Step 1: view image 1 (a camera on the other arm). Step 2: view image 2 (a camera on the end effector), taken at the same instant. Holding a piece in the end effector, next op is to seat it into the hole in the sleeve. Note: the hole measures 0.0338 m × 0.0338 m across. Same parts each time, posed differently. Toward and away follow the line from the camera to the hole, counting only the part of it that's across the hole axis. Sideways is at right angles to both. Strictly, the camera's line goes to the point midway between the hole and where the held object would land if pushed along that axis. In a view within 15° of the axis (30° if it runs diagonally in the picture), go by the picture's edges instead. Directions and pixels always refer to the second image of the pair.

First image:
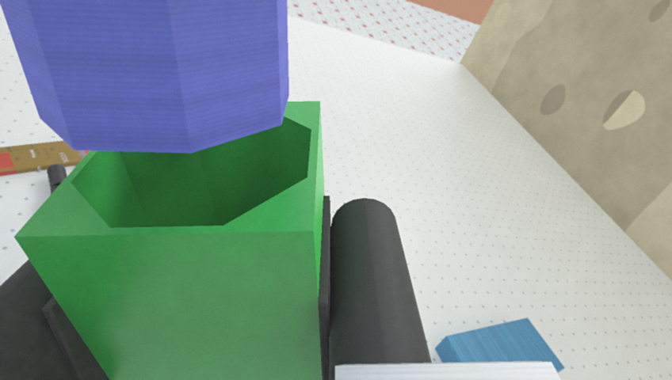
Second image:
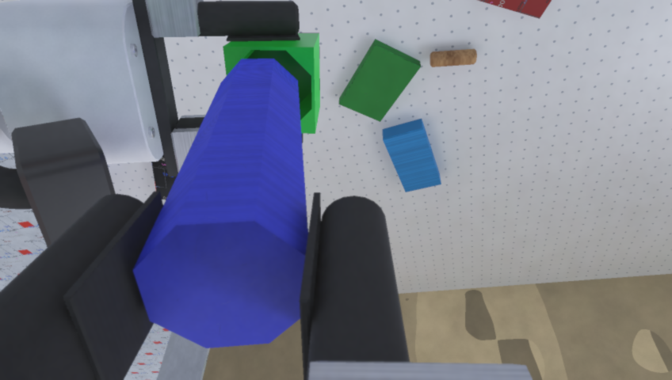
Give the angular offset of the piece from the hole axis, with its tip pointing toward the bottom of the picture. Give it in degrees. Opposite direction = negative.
-3

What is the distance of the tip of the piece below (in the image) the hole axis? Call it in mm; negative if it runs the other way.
-1

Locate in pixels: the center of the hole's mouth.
(271, 92)

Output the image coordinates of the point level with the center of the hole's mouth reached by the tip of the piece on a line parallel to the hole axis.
(265, 90)

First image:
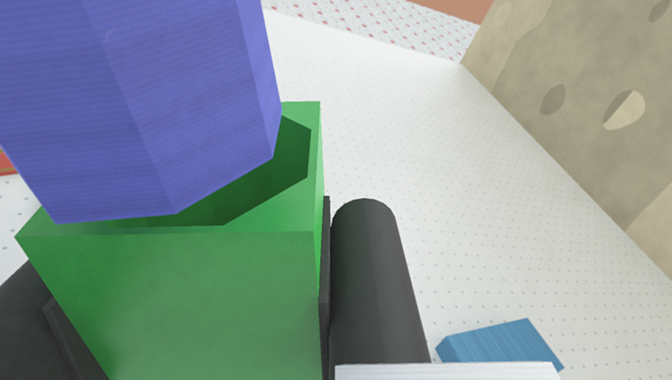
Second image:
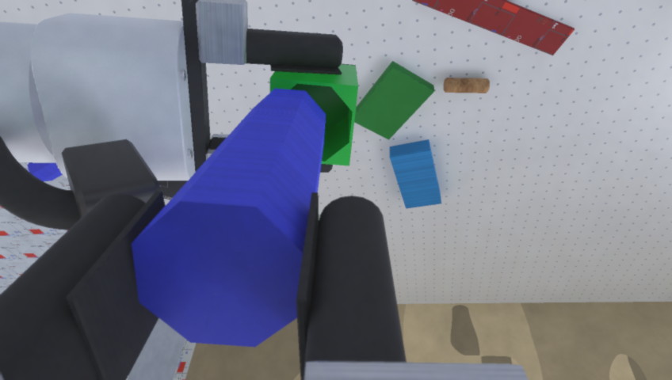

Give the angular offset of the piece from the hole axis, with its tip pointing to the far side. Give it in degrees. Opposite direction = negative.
+5

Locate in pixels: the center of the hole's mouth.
(311, 124)

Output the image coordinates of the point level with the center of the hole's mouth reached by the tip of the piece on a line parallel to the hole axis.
(290, 120)

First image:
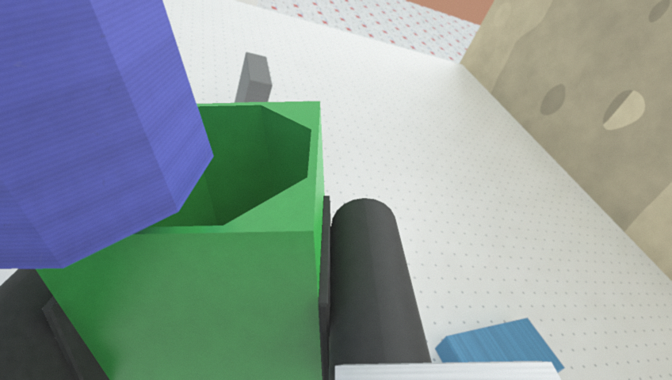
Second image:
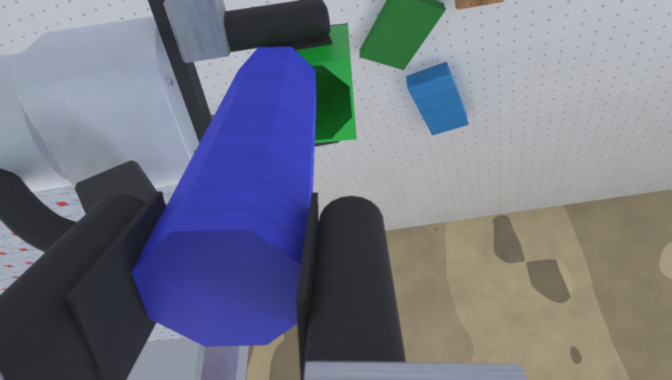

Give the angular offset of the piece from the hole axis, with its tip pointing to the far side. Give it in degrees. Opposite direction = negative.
+5

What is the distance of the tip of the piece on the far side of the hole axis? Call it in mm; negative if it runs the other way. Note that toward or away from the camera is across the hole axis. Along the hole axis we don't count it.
-7

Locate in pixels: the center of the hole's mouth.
(310, 105)

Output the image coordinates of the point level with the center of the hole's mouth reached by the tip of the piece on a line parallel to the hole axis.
(278, 82)

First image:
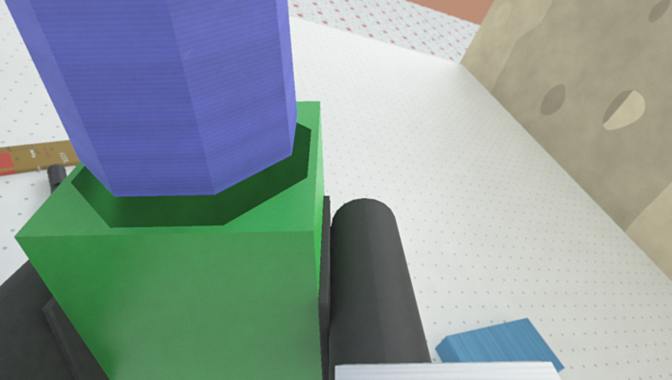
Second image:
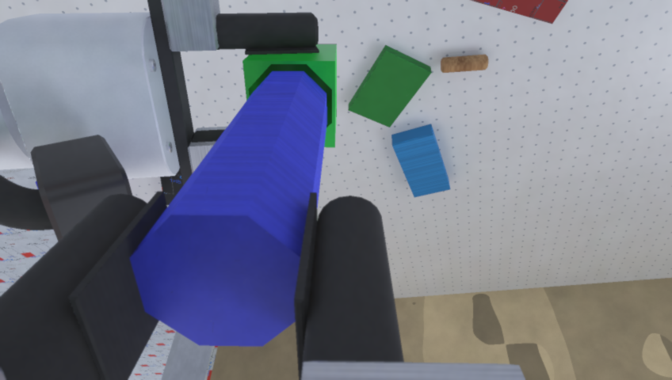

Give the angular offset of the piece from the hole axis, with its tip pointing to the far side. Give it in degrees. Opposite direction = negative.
0

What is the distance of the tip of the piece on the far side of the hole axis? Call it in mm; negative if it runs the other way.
0

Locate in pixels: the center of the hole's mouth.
(291, 106)

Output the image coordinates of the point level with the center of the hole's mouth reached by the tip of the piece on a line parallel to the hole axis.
(291, 106)

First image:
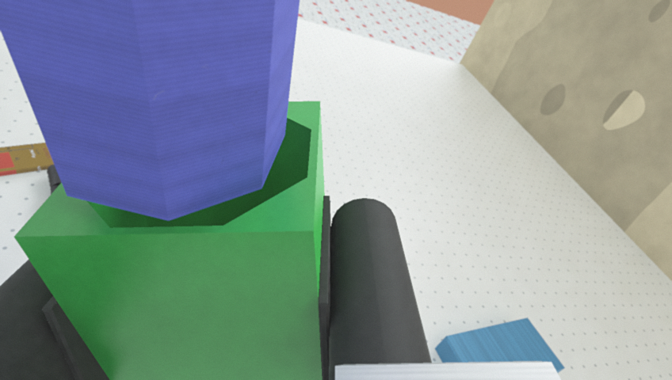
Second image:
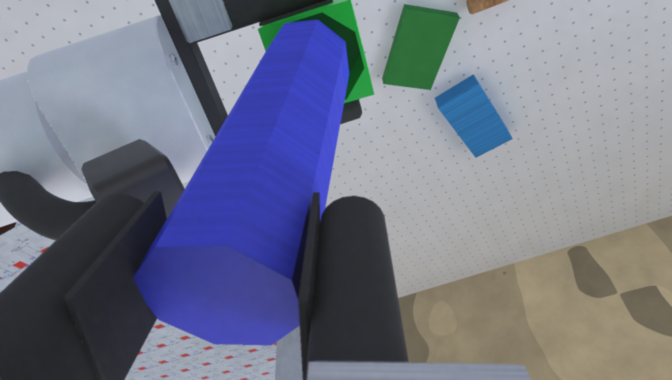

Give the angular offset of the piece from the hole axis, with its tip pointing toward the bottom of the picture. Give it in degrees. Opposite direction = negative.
-13

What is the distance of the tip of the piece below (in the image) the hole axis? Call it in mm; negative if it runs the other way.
-1

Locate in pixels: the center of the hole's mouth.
(317, 62)

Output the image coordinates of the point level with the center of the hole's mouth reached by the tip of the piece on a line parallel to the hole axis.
(309, 59)
